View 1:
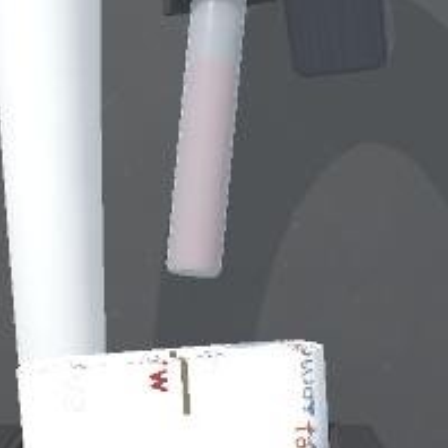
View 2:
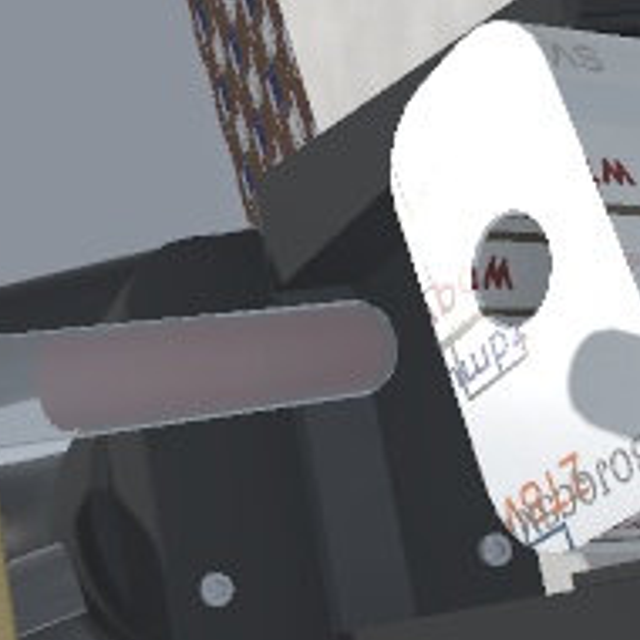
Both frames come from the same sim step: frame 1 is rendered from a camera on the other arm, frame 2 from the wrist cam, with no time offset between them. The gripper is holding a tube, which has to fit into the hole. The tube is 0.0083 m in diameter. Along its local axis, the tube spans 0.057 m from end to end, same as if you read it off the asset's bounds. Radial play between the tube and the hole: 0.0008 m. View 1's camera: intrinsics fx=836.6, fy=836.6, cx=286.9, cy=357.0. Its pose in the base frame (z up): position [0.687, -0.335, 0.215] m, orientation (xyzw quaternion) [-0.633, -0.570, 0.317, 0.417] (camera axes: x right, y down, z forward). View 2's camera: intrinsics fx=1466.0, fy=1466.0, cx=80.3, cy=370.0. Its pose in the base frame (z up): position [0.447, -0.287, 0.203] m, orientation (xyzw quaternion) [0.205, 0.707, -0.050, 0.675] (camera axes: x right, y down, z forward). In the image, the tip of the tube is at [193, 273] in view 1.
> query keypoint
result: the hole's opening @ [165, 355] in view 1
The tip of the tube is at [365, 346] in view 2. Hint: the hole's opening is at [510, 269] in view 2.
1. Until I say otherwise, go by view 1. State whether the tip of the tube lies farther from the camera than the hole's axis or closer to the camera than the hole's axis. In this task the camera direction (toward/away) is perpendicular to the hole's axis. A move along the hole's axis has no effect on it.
closer
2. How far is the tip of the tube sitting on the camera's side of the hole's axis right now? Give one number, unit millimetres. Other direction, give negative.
6
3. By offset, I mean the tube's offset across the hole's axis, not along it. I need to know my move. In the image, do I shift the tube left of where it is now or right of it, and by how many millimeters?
Left of it, 5 mm
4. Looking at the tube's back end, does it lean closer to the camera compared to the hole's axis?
no
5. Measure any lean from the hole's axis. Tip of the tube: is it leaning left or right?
Left.
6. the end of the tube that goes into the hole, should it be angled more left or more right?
right
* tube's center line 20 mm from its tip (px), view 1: [205, 144]
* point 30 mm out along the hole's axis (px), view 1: [151, 165]
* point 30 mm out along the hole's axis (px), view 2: [213, 255]
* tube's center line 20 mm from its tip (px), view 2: [186, 369]
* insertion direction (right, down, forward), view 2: [0.91, 0.01, 0.41]
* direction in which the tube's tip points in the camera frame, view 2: [0.83, -0.10, 0.56]
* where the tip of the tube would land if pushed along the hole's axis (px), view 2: [482, 349]
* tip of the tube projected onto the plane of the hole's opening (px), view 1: [199, 356]
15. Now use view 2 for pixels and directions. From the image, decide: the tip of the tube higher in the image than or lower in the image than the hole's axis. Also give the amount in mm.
7 mm lower
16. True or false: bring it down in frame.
False
